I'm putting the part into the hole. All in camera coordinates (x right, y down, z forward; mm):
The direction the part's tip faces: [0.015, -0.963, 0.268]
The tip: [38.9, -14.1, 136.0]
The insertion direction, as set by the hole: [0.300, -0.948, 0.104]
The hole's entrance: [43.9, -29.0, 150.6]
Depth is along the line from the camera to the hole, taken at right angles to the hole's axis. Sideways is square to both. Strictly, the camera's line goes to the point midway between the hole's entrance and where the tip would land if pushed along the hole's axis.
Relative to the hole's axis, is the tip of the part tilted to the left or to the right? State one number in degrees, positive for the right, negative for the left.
-18
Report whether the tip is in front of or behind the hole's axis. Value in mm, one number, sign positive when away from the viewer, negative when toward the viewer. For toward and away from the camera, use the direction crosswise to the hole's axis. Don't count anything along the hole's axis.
-13
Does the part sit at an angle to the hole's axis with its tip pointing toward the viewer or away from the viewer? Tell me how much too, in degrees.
6° away
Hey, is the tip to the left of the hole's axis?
No
